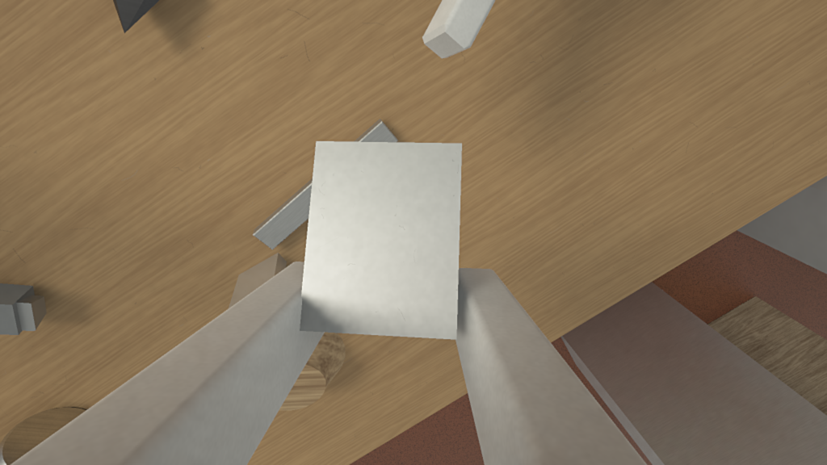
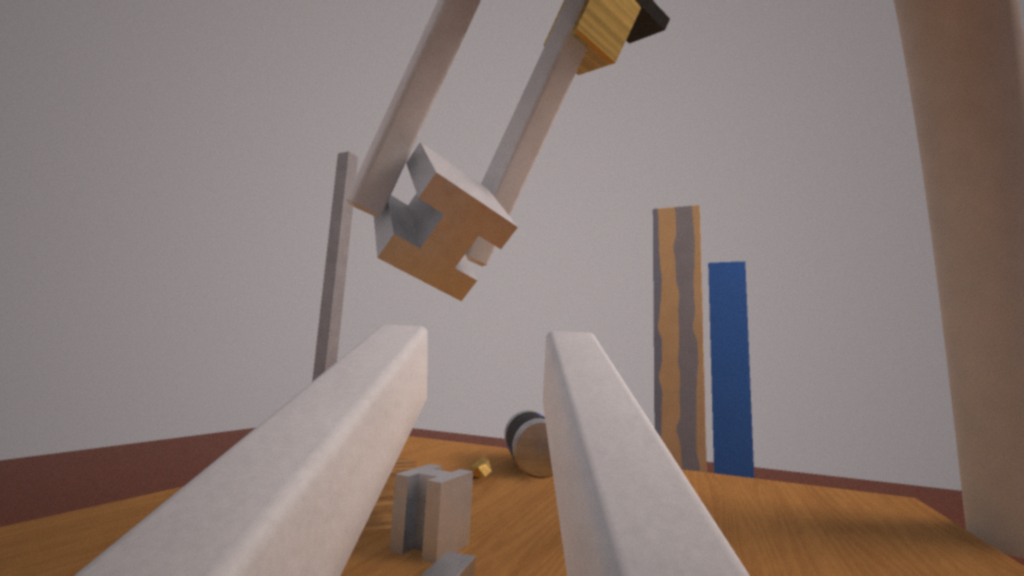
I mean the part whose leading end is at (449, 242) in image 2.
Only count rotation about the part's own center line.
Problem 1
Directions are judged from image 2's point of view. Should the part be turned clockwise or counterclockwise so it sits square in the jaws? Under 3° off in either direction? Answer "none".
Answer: Counterclockwise
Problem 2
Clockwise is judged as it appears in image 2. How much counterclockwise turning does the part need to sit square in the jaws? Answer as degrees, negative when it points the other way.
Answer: 4.8
